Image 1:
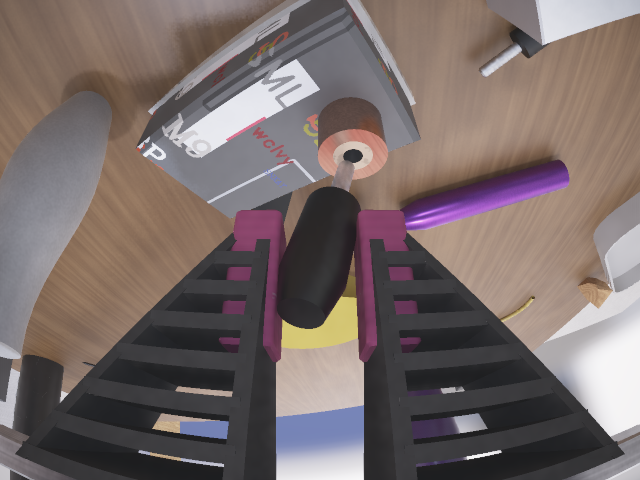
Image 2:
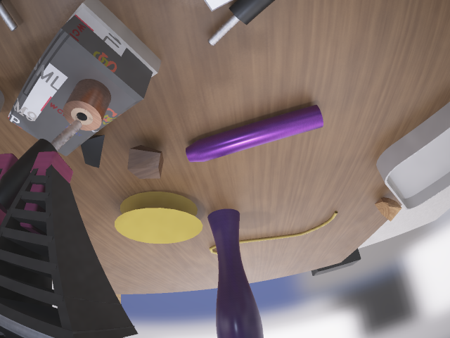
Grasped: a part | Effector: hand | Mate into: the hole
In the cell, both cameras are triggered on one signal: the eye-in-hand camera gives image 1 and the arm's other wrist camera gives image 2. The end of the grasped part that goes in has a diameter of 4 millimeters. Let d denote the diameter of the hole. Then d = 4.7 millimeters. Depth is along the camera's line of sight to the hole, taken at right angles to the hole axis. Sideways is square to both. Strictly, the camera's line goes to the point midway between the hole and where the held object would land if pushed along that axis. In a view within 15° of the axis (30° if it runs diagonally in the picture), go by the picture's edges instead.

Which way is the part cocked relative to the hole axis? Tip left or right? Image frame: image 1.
Right

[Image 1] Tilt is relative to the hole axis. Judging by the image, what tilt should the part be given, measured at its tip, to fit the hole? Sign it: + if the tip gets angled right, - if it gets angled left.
-10°

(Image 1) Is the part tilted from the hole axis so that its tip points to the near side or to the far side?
Far side

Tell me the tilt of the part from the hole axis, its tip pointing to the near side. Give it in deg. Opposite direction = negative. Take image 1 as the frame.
-18

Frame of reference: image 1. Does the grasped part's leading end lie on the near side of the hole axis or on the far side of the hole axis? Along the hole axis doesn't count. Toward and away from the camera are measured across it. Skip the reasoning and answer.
Far side

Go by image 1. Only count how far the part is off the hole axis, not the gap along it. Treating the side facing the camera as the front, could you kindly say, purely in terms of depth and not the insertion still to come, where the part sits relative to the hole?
Behind it

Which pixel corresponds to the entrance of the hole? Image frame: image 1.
[353, 156]

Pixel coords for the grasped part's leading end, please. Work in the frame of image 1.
[346, 166]

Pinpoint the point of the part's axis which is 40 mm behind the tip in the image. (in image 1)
[306, 296]

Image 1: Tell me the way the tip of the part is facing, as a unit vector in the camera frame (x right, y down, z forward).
[0.21, -0.64, 0.74]

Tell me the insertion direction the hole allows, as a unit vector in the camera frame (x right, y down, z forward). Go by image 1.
[0.00, -0.85, 0.53]

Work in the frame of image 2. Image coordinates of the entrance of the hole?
[81, 116]

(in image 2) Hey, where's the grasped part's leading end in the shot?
[78, 123]

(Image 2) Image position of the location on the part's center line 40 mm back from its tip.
[6, 197]

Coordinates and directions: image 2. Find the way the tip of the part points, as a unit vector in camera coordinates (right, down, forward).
[0.21, -0.64, 0.74]

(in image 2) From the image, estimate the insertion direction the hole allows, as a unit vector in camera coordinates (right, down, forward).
[0.00, -0.85, 0.53]

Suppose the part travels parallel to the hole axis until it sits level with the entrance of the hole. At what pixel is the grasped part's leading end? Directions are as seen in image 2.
[80, 119]

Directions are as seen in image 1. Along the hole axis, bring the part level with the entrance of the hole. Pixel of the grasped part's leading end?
[346, 161]
